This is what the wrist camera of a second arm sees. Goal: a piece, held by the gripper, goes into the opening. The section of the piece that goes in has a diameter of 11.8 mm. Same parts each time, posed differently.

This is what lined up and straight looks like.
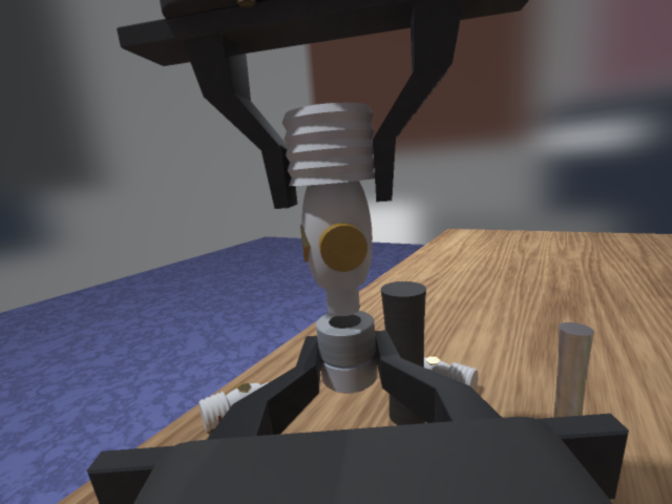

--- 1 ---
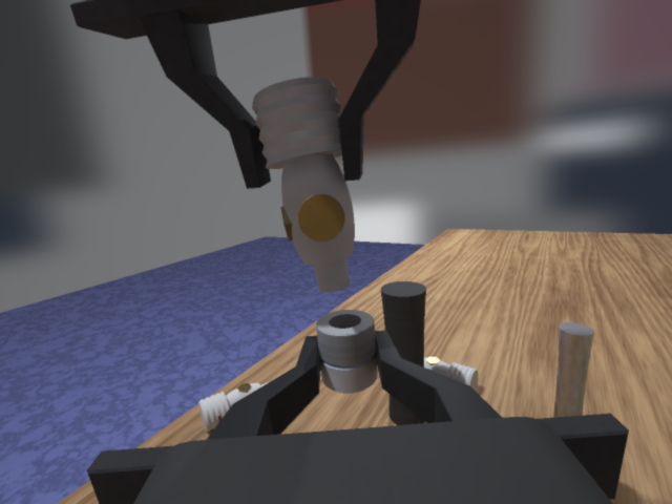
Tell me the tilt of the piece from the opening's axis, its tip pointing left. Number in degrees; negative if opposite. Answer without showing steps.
-6.5
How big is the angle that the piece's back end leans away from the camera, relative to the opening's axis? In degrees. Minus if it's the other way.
4.2
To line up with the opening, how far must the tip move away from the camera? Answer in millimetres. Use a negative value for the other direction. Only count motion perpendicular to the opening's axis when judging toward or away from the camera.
-1.8
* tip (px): (334, 287)
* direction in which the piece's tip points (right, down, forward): [0.20, 0.97, 0.16]

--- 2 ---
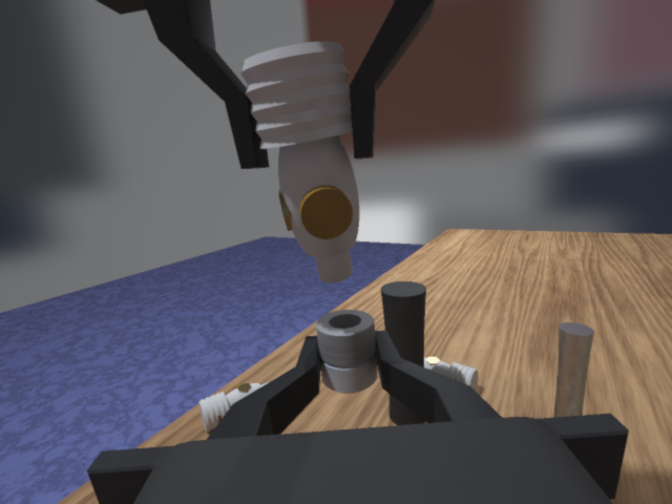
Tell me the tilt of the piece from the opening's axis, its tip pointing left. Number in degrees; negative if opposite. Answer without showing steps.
-5.7
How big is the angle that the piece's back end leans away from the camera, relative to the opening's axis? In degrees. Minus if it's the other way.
-8.7
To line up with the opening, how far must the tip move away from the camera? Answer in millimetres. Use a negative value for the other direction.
2.5
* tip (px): (336, 274)
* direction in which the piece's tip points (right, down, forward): [0.18, 0.91, 0.38]

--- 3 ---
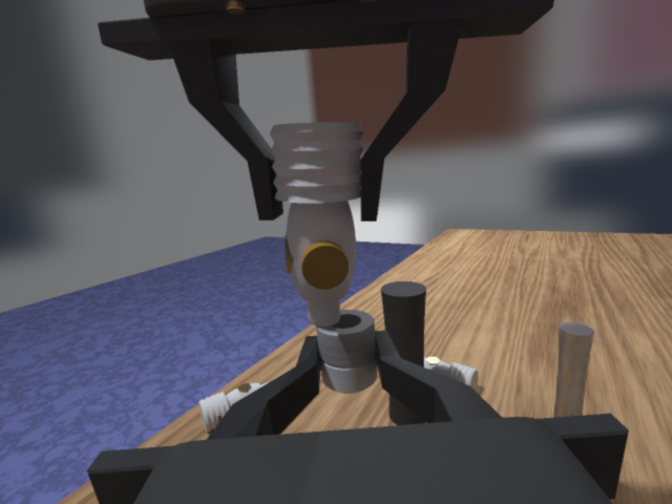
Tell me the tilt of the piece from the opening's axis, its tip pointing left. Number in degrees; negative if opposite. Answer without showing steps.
3.2
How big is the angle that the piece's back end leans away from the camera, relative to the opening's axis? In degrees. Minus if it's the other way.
-4.6
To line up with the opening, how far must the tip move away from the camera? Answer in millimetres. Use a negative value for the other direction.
-1.9
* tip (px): (324, 319)
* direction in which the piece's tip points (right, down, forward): [0.03, 0.95, 0.31]

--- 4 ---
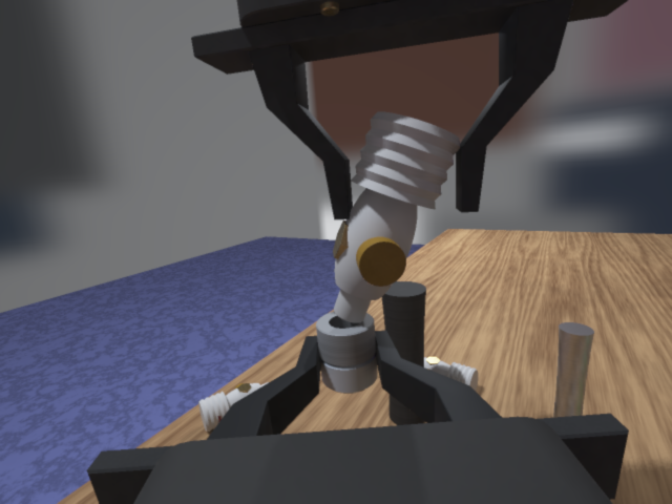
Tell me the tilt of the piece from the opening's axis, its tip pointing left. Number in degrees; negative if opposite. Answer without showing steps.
22.6
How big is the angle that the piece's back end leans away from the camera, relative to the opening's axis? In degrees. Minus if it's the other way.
-3.1
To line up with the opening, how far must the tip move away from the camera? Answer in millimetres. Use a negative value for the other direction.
0.2
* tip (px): (348, 314)
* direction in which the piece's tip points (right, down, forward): [-0.31, 0.91, 0.27]

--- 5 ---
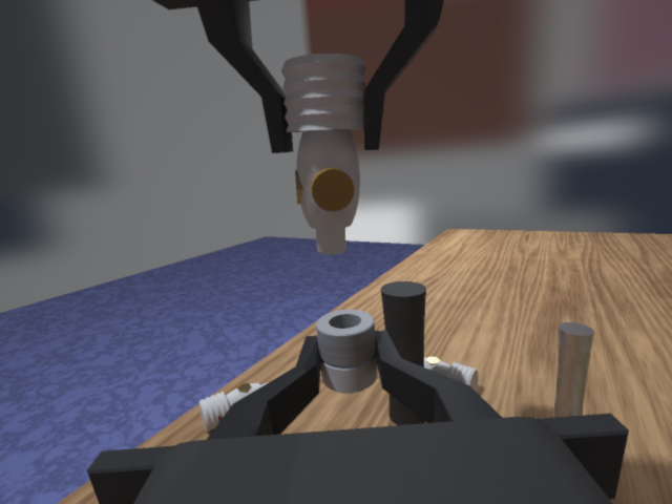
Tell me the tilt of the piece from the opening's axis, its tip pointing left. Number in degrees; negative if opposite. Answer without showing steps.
2.6
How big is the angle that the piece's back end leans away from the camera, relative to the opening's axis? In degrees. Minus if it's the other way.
-5.2
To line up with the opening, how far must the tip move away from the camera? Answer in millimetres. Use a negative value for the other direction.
-19.1
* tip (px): (331, 250)
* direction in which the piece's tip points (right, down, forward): [0.04, 0.95, 0.32]

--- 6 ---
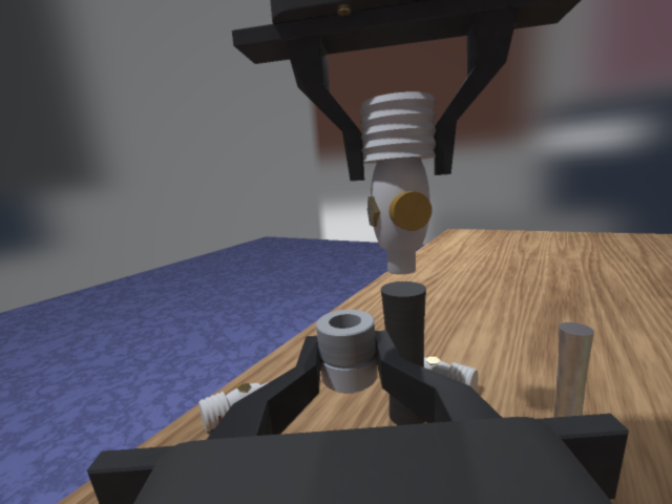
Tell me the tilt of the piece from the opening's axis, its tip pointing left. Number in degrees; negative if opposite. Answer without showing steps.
0.8
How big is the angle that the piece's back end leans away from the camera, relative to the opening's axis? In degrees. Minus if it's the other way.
2.4
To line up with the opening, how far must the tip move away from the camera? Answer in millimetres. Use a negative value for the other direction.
-25.3
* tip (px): (401, 271)
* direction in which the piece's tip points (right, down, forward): [0.07, 0.98, 0.20]

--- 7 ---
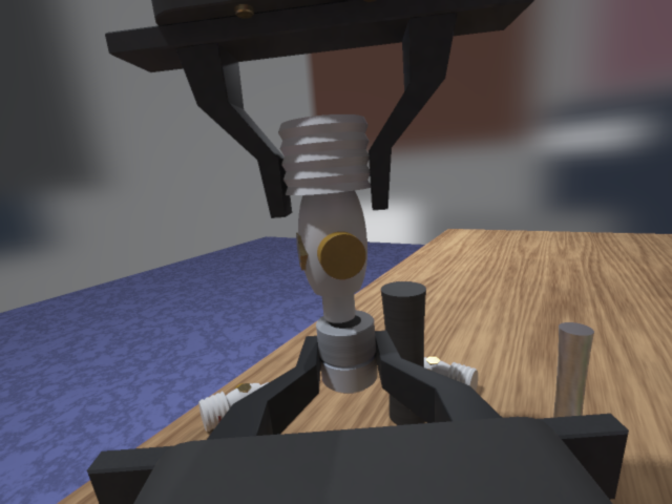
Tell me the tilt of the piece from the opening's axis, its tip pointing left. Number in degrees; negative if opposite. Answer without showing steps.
0.0
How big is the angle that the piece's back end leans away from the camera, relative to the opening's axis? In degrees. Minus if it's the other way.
0.0
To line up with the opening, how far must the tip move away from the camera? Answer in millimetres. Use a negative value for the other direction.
-0.9
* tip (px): (339, 316)
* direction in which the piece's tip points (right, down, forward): [0.08, 0.97, 0.24]
